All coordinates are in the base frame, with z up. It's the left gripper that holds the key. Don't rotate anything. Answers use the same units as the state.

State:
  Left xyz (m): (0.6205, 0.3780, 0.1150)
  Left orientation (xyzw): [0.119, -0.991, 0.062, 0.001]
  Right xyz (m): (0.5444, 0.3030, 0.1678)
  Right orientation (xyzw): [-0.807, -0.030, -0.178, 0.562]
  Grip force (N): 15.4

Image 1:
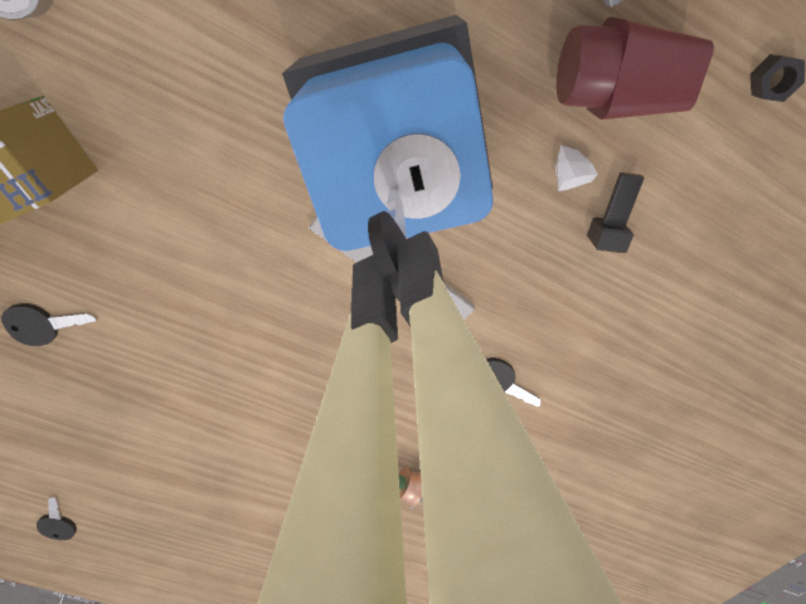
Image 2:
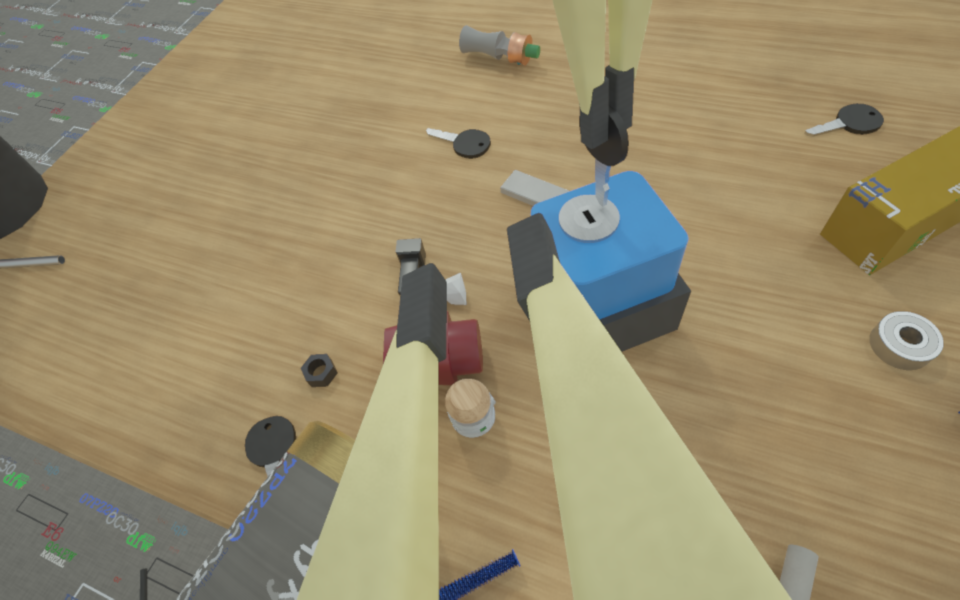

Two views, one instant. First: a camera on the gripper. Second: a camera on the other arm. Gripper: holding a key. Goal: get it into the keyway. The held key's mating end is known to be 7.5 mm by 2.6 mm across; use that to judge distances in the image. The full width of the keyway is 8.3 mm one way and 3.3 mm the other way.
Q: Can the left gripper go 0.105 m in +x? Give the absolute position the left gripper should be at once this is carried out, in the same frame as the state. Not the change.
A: (0.7255, 0.3780, 0.1150)
